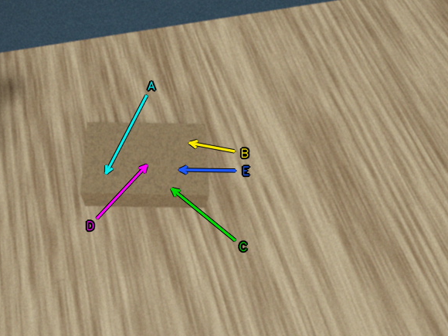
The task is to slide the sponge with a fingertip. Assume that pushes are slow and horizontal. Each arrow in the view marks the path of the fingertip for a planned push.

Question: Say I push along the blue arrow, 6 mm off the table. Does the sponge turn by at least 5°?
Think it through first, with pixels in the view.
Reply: The push goes from [234, 170] to [180, 169].
In the view, it goes mostly left.
The center of mass is at [145, 164]. Projected to the push's height, it's at [145, 169].
The push's line passes through the center of mass.
Pushing left, through the center of mass, slides it with almost no turn.
Answer: No
